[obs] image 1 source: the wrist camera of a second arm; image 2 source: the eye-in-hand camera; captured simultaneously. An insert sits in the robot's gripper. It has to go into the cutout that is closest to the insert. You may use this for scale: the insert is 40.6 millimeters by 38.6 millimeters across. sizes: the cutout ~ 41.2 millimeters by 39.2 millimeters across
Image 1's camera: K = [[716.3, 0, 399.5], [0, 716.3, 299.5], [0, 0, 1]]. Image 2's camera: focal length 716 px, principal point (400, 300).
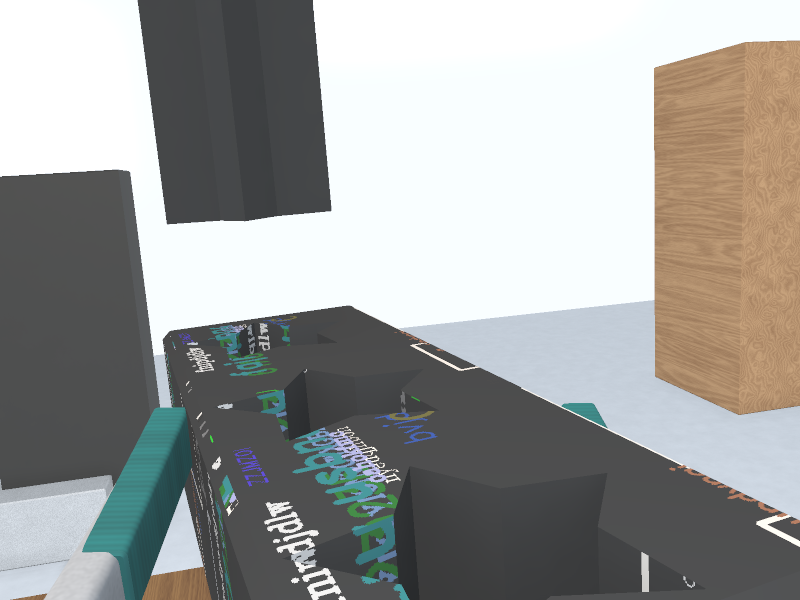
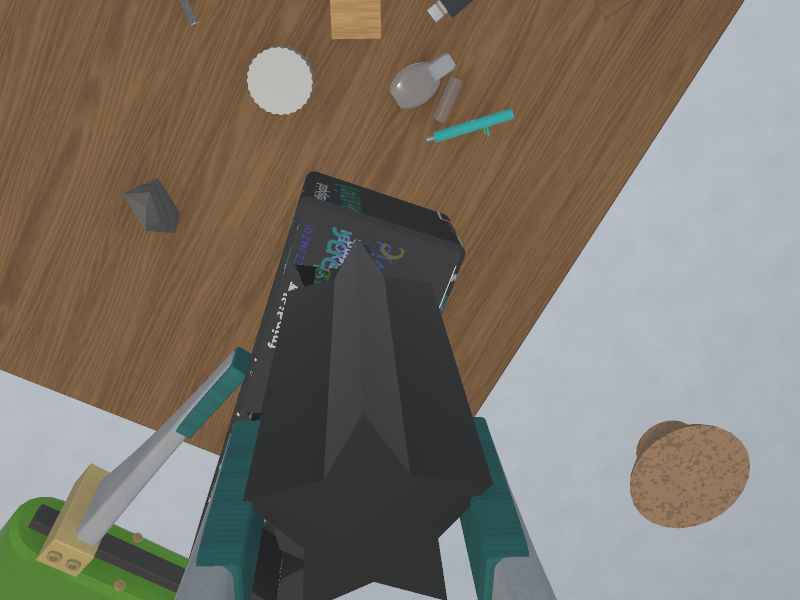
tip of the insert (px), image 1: (252, 216)
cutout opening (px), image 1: (269, 337)
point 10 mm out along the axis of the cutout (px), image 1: (265, 298)
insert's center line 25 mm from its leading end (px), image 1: (241, 117)
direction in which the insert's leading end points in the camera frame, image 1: [0.07, 0.98, 0.18]
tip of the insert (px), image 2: (361, 308)
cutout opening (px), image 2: (347, 301)
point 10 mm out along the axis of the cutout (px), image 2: (347, 312)
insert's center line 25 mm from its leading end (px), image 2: (362, 345)
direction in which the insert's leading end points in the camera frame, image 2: [-0.07, -0.37, 0.93]
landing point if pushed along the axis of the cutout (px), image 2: (359, 273)
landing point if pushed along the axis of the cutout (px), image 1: (264, 329)

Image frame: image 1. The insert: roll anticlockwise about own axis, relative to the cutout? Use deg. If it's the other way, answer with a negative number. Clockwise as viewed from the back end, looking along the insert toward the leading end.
22

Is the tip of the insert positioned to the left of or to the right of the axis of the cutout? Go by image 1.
left

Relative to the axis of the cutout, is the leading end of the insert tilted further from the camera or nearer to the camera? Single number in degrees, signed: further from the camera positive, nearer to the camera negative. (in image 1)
0

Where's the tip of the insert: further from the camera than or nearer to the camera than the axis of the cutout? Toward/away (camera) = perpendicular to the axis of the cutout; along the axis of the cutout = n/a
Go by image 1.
further
